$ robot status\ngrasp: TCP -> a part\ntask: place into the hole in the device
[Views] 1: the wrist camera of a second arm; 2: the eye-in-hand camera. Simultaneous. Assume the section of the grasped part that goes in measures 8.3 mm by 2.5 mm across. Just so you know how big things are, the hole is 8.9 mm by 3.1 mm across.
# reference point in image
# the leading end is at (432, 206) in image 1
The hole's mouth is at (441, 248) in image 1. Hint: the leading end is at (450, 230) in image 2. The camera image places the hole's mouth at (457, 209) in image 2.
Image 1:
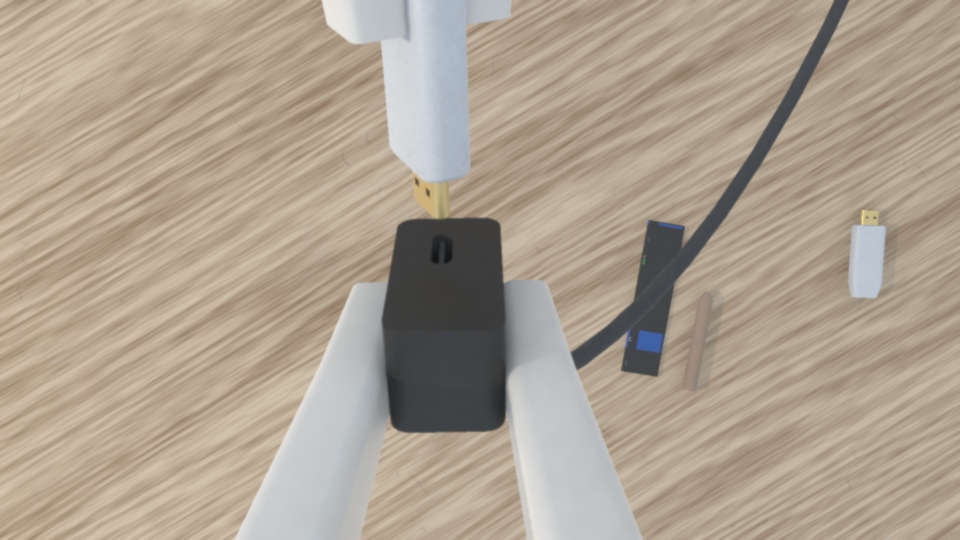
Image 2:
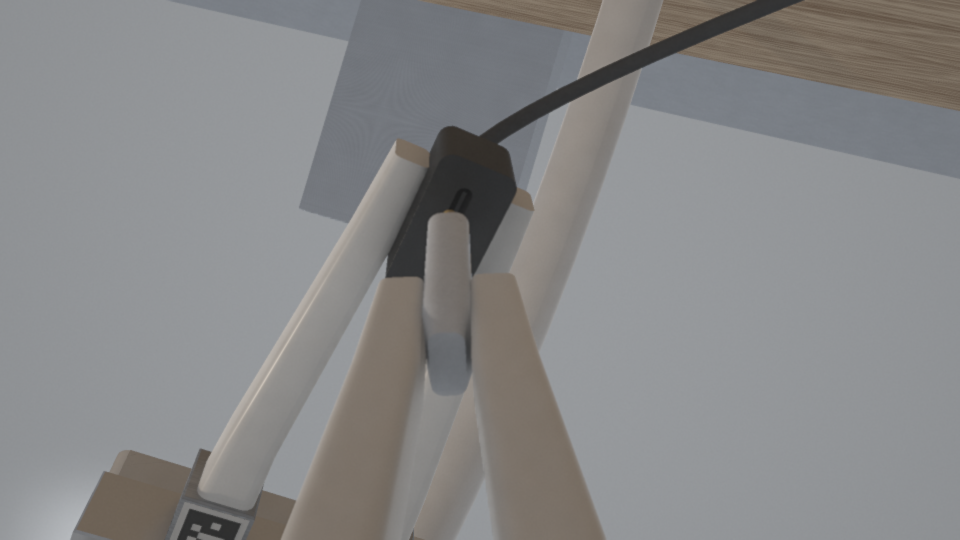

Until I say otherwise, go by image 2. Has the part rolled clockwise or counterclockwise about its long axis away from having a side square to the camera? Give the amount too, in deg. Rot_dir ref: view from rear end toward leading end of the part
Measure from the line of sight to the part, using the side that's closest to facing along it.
4.1° counterclockwise
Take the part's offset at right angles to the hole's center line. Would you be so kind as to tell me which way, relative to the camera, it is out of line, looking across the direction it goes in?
Away from the camera
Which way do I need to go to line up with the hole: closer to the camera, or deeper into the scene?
Closer to the camera.
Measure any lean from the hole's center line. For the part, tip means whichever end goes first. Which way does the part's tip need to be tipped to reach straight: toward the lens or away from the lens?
Away from the lens, by 2.1°.
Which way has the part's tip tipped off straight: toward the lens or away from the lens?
Toward the lens, by 2.1°.
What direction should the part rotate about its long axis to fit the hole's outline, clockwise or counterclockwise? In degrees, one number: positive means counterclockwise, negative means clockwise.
-27.1
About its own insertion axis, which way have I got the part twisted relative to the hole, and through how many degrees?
Counterclockwise, through 27.1 degrees.
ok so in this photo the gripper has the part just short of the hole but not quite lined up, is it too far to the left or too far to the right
too far to the left
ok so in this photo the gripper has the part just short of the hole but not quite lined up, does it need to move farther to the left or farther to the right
farther to the right
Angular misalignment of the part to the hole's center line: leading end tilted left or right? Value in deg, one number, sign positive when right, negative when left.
1.3
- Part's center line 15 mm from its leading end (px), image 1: (426, 103)
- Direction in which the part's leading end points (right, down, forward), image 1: [0.02, 0.84, 0.54]
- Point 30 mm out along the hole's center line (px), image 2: (461, 288)
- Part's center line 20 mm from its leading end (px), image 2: (449, 288)
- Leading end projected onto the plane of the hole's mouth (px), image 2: (449, 213)
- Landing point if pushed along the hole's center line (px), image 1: (434, 253)
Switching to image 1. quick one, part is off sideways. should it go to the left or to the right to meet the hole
to the right
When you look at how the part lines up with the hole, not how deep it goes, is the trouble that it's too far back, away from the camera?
No
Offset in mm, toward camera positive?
1.2 mm
